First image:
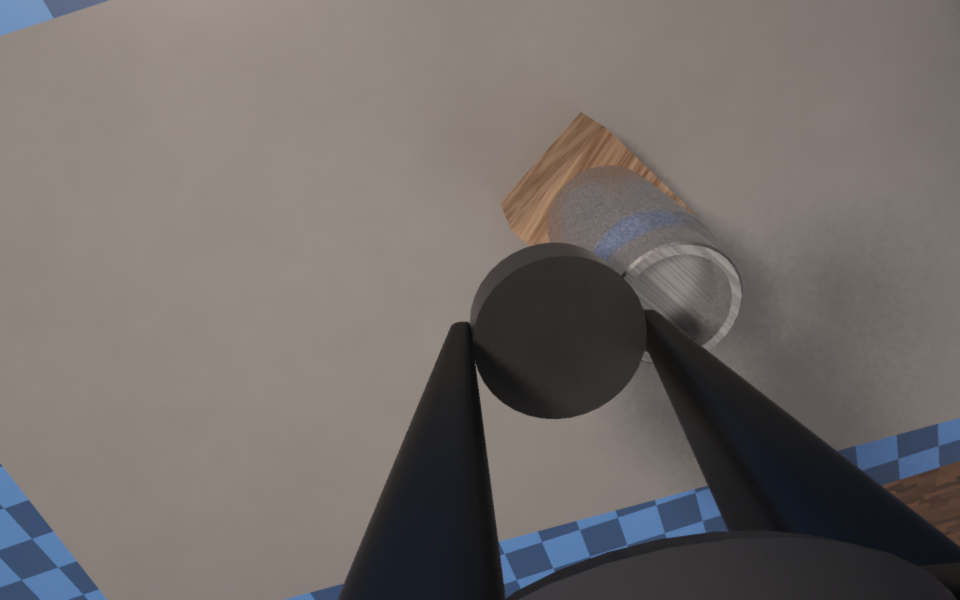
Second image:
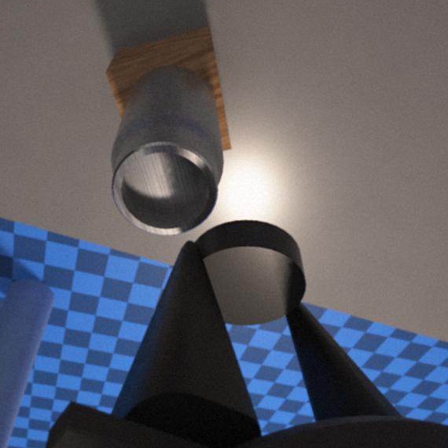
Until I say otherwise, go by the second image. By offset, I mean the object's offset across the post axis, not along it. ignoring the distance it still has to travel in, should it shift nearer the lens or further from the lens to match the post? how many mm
nearer the lens, 29.4 mm
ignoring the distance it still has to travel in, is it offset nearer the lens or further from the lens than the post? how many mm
further from the lens, 29.4 mm
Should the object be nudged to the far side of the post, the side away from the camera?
No
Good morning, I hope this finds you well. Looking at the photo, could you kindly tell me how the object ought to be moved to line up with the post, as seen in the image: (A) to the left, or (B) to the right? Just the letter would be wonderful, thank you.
A
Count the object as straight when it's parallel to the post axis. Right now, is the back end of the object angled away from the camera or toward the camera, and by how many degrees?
Away from the camera, 5 degrees
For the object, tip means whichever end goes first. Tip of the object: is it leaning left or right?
Right.
